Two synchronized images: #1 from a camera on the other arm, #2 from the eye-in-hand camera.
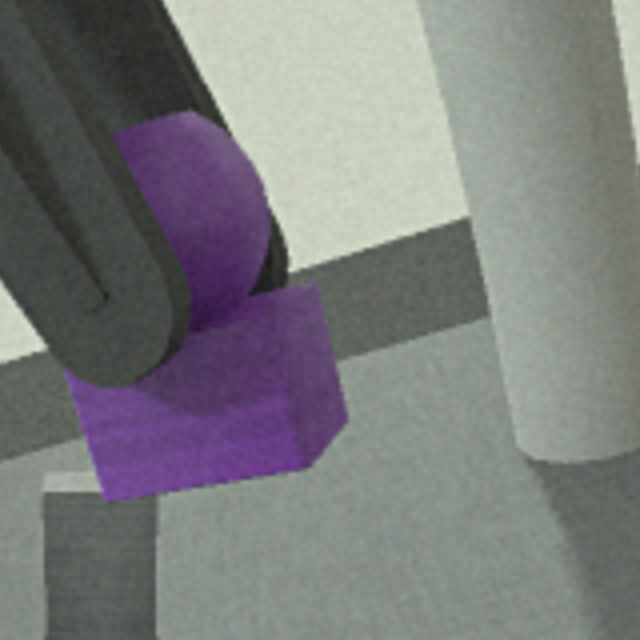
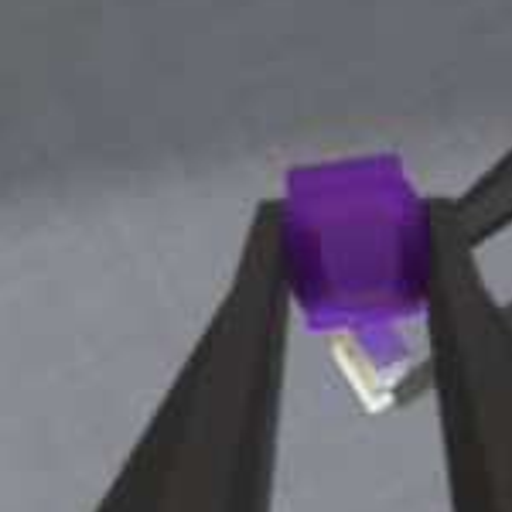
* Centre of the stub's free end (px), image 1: (99, 482)
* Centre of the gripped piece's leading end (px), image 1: (228, 462)
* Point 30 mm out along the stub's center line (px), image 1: (98, 220)
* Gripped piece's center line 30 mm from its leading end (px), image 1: (155, 193)
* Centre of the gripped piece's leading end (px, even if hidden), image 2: (350, 236)
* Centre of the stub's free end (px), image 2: (372, 330)
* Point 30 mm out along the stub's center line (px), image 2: (376, 292)
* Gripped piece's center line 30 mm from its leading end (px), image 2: (357, 247)
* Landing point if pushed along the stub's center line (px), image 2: (350, 242)
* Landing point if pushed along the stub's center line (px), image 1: (226, 498)
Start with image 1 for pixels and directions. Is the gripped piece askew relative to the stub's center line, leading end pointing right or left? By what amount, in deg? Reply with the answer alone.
Right, 16.8°
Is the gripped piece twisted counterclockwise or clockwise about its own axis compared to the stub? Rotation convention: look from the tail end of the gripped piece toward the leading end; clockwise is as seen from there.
Clockwise
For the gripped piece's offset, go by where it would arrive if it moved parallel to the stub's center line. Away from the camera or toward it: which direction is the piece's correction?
Away from the camera.
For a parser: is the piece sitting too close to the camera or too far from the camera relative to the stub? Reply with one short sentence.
It is too close to the camera.
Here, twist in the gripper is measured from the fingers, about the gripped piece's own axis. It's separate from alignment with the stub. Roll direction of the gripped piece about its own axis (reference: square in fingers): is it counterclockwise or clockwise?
Counterclockwise
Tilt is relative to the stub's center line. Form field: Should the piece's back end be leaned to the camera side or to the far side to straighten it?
The back end should be leaned 7.3° to the camera side.
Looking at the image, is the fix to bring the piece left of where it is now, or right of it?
The fix is to bring it left.
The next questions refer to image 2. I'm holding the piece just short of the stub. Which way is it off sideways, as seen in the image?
Left.
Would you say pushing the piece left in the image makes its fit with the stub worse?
Yes
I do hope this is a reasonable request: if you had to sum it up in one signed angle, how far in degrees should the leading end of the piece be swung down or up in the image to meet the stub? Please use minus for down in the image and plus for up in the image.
-18.1°
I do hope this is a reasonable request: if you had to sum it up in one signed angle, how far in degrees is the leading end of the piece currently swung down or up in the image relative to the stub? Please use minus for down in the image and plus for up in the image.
+18.1°
